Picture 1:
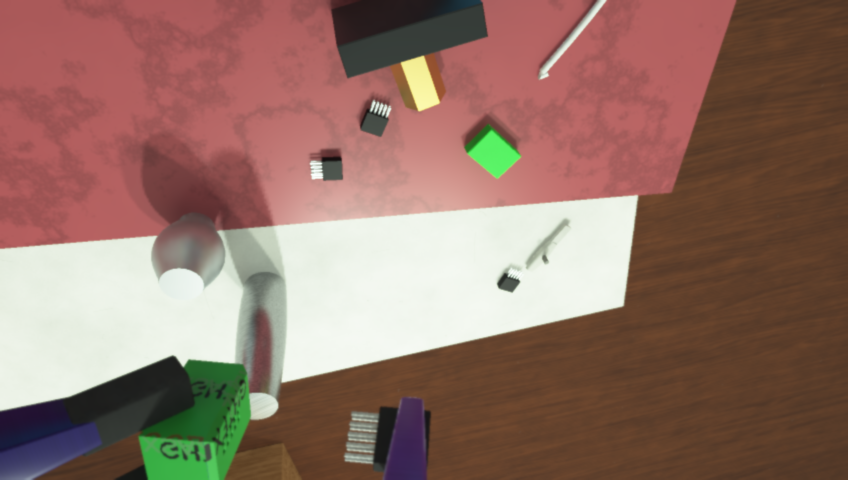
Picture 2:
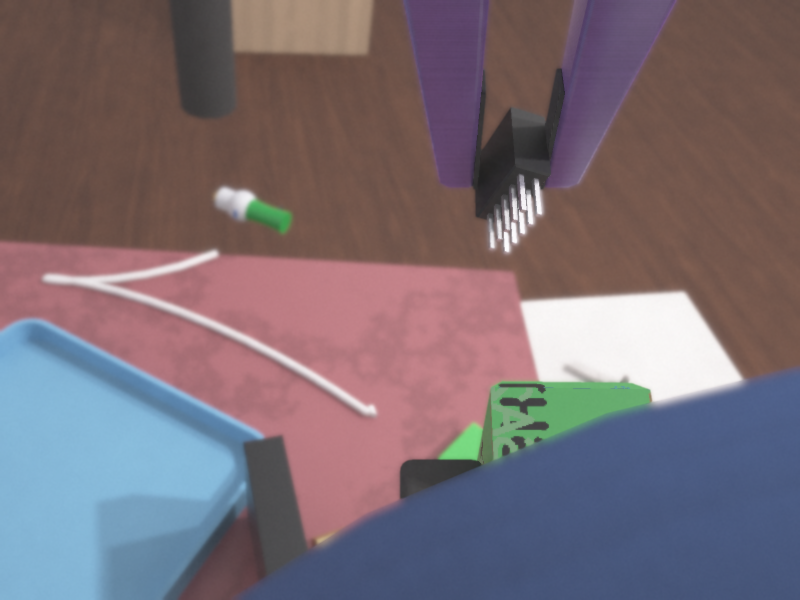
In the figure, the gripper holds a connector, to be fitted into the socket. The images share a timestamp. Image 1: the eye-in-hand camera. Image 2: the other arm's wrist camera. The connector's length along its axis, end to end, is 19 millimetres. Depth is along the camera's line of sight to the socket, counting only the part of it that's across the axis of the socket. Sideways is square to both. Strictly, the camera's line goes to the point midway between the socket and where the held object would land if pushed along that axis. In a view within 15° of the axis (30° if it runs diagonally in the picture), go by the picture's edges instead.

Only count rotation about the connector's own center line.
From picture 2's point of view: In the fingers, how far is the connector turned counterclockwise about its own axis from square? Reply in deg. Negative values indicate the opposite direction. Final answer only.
-22
